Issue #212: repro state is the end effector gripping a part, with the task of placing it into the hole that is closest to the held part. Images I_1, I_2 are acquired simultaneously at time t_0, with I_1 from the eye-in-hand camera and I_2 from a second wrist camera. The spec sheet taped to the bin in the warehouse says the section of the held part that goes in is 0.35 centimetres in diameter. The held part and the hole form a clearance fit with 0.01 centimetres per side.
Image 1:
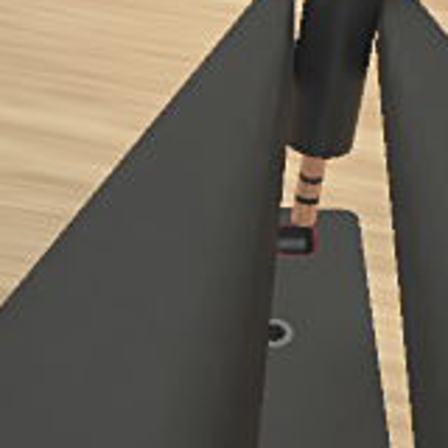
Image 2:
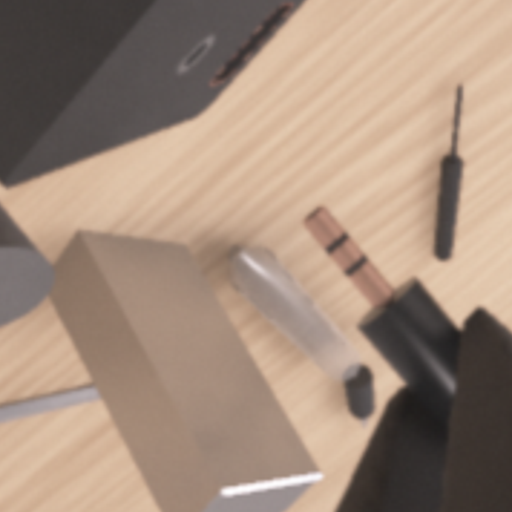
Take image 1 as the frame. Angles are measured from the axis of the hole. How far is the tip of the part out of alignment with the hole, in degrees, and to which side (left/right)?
5 degrees, left
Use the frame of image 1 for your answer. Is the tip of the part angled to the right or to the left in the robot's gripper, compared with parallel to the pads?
Left
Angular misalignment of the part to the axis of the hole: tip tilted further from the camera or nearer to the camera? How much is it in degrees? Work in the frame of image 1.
Further, 1 degree
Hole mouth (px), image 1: (273, 332)
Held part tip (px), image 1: (302, 221)
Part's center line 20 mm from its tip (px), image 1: (324, 100)
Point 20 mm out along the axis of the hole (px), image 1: (280, 224)
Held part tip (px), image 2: (311, 212)
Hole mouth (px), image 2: (195, 54)
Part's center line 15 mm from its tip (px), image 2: (391, 307)
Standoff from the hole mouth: 21 mm
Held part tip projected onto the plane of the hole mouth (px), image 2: (175, 74)
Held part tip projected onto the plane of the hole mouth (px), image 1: (293, 338)
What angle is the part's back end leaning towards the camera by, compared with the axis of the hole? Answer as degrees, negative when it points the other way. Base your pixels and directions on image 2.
0
